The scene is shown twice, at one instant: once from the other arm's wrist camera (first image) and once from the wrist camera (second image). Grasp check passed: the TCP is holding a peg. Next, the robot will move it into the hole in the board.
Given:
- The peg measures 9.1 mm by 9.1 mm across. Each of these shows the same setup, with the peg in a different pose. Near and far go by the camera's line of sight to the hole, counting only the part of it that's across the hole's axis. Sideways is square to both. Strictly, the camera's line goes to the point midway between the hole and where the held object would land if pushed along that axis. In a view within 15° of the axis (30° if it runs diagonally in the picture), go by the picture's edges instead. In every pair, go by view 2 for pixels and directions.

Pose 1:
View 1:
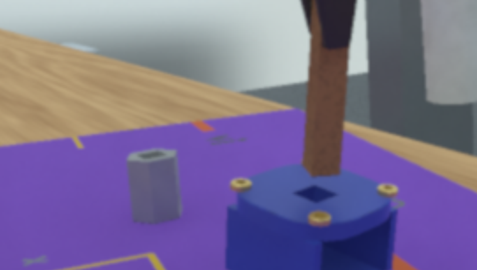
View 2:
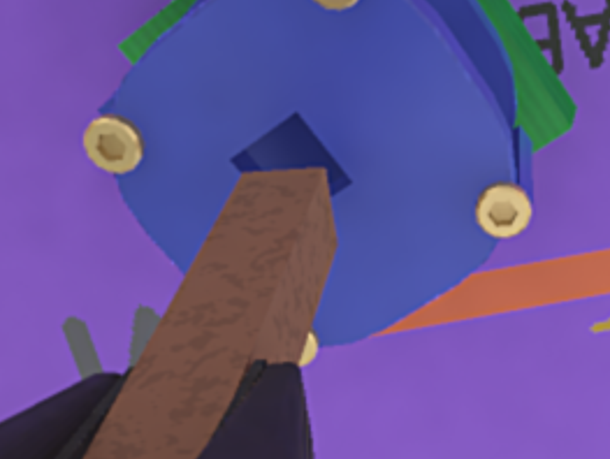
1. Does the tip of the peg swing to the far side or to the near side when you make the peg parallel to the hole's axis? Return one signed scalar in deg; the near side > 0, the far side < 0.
0

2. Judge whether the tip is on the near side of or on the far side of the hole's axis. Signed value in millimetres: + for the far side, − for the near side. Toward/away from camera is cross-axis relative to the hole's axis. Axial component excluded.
0.9

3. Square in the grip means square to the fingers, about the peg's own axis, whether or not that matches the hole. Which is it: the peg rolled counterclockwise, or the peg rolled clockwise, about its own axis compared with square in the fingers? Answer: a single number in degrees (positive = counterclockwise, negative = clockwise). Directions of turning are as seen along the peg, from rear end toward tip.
0

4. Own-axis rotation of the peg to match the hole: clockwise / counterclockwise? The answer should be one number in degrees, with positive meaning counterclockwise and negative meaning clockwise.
30

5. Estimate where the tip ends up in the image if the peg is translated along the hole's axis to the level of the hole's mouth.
x=301, y=184

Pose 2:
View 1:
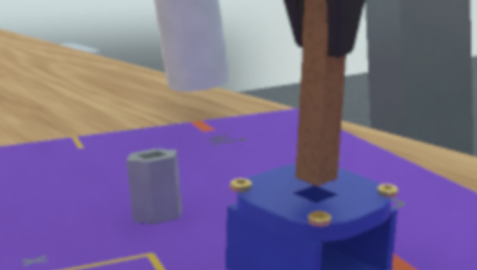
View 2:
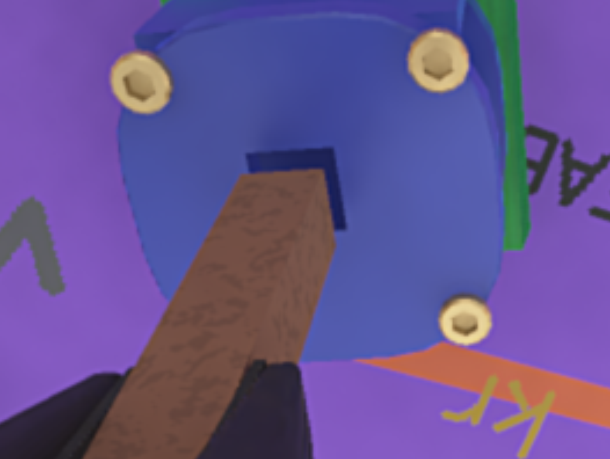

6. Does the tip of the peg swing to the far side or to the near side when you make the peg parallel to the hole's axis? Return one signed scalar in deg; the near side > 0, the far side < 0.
0

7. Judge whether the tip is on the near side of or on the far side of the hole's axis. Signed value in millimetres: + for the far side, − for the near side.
0.0

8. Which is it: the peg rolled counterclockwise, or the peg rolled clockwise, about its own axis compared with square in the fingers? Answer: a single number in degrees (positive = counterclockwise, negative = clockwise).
0

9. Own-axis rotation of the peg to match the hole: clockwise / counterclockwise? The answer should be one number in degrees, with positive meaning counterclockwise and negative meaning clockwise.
0

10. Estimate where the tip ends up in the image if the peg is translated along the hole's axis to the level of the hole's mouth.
x=297, y=192

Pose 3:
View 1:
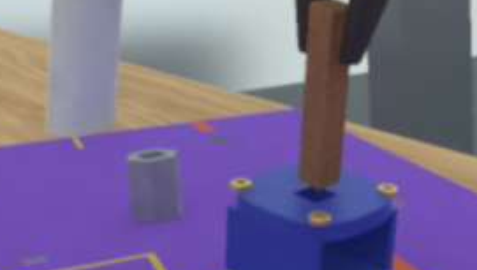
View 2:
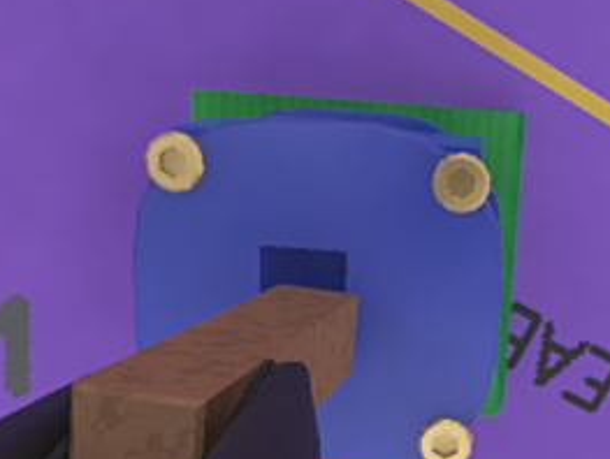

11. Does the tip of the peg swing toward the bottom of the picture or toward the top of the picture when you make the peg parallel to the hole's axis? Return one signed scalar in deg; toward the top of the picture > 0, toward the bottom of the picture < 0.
4

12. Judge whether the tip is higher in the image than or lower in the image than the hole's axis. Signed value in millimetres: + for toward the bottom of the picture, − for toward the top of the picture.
3.9

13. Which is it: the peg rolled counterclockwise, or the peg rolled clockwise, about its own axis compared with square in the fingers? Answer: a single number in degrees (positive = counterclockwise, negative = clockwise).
-11

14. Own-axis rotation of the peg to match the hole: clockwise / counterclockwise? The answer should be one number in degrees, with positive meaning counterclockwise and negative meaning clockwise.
3

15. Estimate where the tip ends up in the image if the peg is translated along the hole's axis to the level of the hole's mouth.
x=319, y=323
